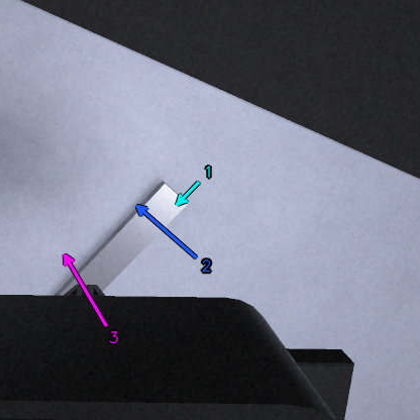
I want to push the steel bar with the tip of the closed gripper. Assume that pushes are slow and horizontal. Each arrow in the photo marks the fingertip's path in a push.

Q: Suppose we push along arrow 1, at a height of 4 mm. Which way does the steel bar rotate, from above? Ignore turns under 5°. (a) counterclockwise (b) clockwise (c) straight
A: c
